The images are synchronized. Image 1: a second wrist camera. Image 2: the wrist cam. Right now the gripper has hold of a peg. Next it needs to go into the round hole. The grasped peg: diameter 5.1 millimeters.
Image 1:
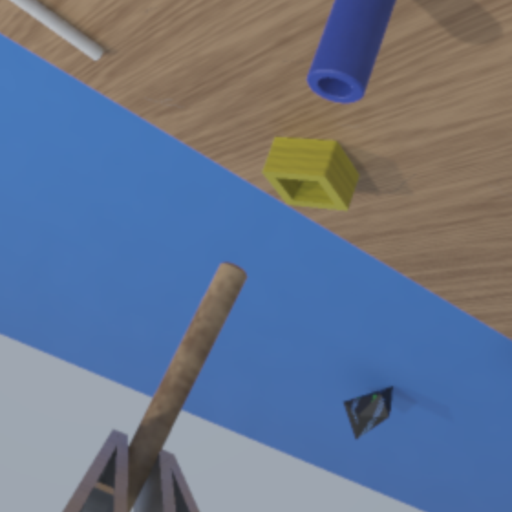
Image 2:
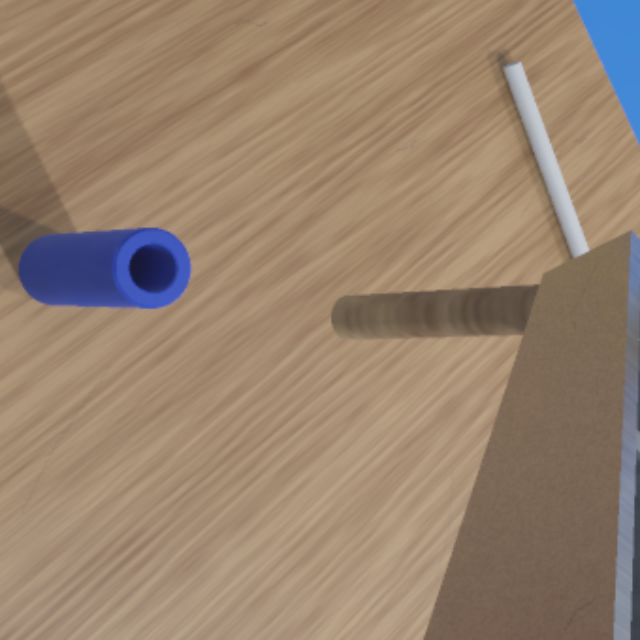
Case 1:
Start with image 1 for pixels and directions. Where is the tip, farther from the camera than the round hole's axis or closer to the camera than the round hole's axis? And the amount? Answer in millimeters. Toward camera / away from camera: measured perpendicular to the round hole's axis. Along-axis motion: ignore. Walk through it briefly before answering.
Image 1: tip at (235, 267), round hole at (334, 87)
Image 2: tip at (344, 317), round hole at (153, 268)
Let g be the gap along the axis, d the offset away from image 1's camera, and s the offset to the right in image 1
s ≈ -5.8 mm
In image 1 it looks 33.6 mm out along the axis: 0.87 g + 0.49 d + 0.01 s = 33.6
In image 2 it looks 6.2 mm across the axis (down is positive): -0.89 d - 0.46 s = 6.2
Solving: g = 40.9 mm, d = -4.0 mm
Answer: closer, 4.0 mm

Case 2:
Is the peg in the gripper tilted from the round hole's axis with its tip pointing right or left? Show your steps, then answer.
Tip at (235, 267)
30 mm back along its center line: (156, 425)
If it were straight, that would be at (175, 432)
The difference has a component of 21.2 px left
At about 6.15 px/mm, that's 21.2 / 6.15 = 3.4 mm
Its rear end leans asin(3.4 / 30) = 7° that way, so its tip points right
Answer: right

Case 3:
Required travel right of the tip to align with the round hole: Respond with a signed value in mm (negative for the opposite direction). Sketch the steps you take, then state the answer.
Tip at (235, 267), round hole at (334, 87)
Gap along the axis ≈ 40.8 mm
Pushed straight in, it lands at (307, 68)
Its miss has a component of 32.1 px left
Scale that way ≈ 5.49 px/mm
Offset = 32.1 / 5.49 = 5.8 mm
Answer: 5.8

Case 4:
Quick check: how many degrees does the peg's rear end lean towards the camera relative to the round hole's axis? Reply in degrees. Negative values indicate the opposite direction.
-6
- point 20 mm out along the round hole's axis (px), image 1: (302, 181)
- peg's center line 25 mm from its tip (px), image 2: (508, 310)
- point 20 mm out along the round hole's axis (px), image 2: (226, 266)
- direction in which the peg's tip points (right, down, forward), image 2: [-0.82, 0.04, 0.58]
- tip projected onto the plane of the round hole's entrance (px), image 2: (178, 312)
